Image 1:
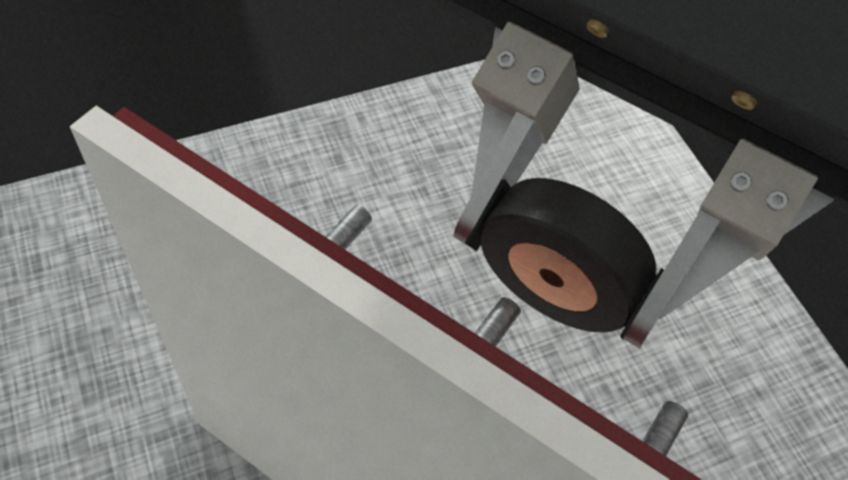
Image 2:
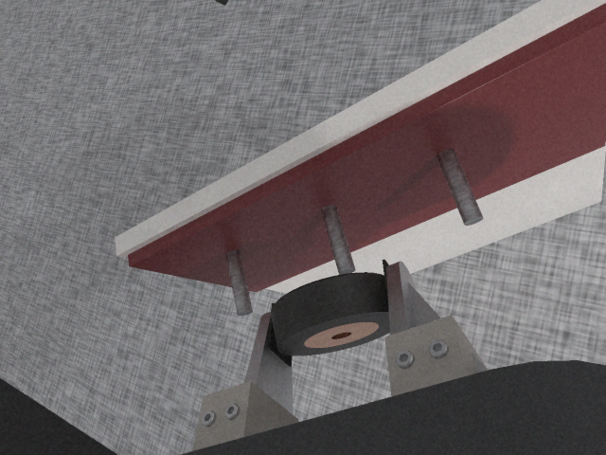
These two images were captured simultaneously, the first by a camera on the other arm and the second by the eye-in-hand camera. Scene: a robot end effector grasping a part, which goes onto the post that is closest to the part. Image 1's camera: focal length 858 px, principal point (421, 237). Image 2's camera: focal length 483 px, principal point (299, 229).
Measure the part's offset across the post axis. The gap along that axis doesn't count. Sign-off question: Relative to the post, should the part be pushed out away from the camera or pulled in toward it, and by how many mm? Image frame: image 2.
Out away from the camera, 4.4 mm
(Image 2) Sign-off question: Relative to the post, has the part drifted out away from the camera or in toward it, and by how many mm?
In toward the camera, 4.4 mm
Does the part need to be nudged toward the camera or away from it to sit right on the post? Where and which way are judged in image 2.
Away from it
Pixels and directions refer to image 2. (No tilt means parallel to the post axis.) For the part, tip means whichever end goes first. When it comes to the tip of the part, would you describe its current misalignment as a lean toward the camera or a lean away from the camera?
Away
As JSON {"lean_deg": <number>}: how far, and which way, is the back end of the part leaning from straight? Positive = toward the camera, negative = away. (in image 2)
{"lean_deg": 4}
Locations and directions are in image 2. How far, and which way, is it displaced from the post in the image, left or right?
7.1 mm left
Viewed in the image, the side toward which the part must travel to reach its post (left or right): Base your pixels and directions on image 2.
Right
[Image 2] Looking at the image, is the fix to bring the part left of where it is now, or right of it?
The fix is to bring it right.
